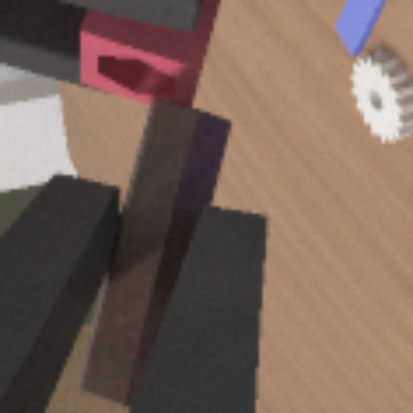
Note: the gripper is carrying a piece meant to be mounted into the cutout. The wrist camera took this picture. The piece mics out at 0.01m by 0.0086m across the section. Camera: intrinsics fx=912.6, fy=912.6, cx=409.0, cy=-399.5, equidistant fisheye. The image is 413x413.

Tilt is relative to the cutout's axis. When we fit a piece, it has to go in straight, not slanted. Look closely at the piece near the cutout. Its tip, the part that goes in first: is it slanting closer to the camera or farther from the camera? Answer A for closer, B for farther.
A
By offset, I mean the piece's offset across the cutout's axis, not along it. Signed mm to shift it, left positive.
7 mm
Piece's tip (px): (191, 111)
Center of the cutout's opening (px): (137, 76)
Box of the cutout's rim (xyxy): [98, 55, 177, 96]
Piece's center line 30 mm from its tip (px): (128, 355)
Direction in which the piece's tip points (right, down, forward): [0.17, -0.74, 0.64]
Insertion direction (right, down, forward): [0.10, -0.55, 0.83]
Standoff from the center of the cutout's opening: 1 mm
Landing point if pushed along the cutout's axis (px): (194, 100)
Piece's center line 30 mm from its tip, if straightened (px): (127, 358)
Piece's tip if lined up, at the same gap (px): (133, 87)
